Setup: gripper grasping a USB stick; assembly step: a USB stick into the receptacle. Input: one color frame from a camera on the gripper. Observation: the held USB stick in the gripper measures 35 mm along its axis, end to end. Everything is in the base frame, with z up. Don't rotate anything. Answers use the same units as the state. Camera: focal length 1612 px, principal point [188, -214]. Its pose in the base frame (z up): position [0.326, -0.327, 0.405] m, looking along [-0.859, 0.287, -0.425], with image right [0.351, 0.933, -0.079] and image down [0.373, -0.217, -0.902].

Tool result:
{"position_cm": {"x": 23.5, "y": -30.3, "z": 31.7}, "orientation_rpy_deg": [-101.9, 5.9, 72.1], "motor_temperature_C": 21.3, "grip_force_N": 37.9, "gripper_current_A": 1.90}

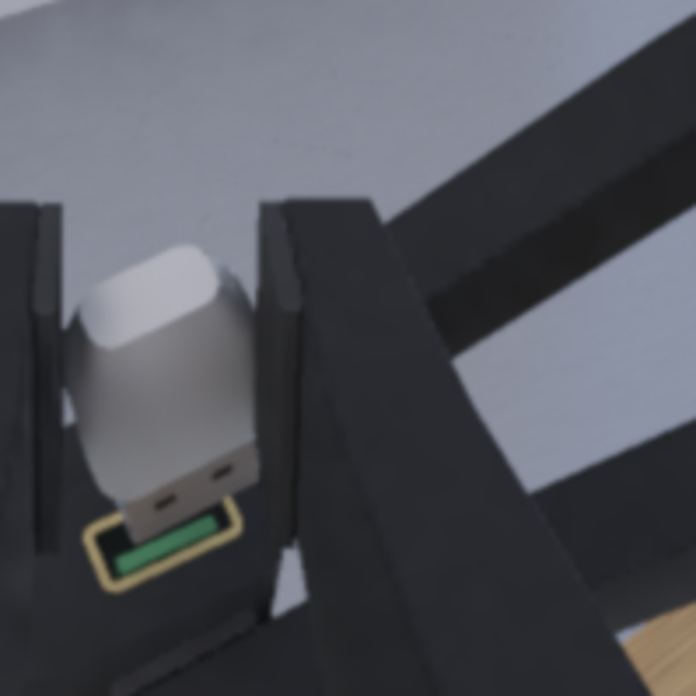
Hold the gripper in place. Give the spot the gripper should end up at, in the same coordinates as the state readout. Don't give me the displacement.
{"x": 23.5, "y": -30.3, "z": 31.7}
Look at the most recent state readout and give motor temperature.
21.3 C
